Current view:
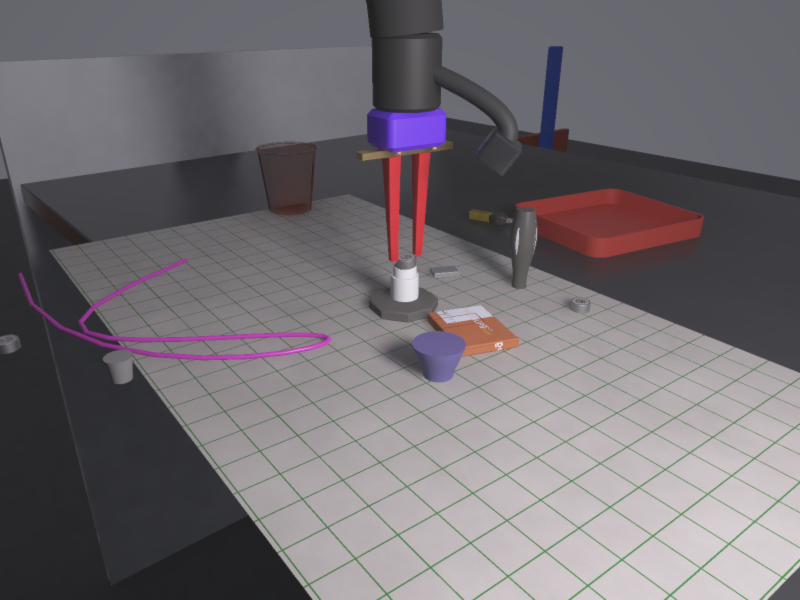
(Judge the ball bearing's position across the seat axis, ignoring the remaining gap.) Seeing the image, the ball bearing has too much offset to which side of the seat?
The right
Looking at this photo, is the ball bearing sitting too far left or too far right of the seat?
It's sitting too far right.
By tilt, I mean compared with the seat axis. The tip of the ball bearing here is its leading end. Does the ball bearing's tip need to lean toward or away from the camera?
It needs to lean toward the camera.
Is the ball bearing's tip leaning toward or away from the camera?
It's leaning away from the camera.
